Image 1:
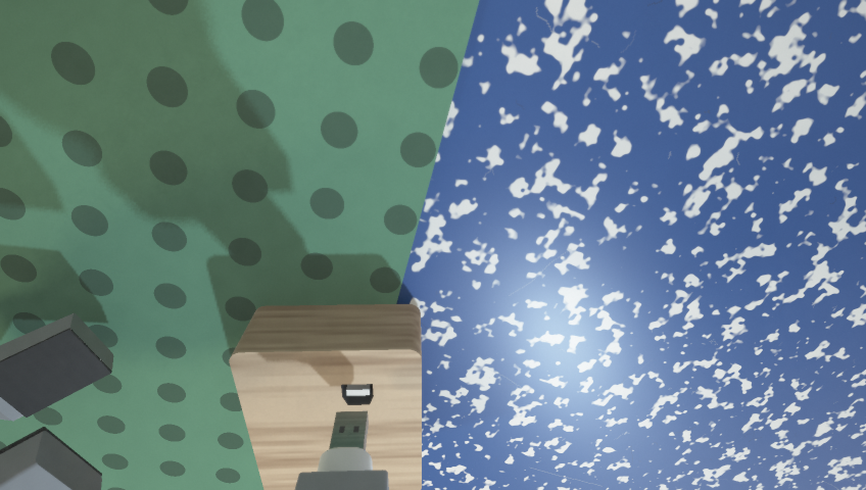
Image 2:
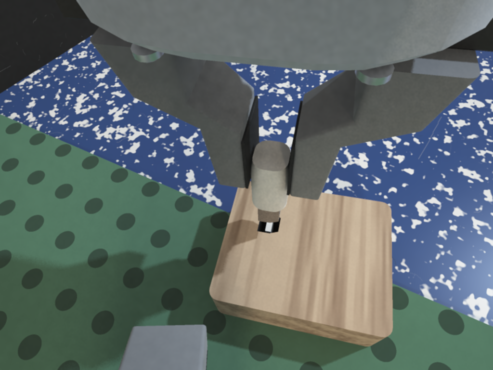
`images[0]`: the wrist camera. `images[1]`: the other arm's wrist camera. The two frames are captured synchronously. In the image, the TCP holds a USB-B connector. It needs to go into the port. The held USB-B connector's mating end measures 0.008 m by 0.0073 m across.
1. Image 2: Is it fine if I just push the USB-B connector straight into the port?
Yes. It's lined up and straight, so push it straight in.
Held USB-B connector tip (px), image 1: x=353, y=420
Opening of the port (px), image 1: x=357, y=394
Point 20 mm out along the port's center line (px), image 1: x=348, y=459
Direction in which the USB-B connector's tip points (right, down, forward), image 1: [-0.04, -0.47, 0.88]
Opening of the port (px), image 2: x=269, y=223
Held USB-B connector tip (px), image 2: x=270, y=213
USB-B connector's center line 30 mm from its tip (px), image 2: x=271, y=164
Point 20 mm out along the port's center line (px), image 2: x=269, y=196
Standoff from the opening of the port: 9 mm
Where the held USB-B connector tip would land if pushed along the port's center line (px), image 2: x=269, y=223
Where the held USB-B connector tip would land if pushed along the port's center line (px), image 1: x=357, y=395
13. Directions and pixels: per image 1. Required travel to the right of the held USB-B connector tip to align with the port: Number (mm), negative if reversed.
0
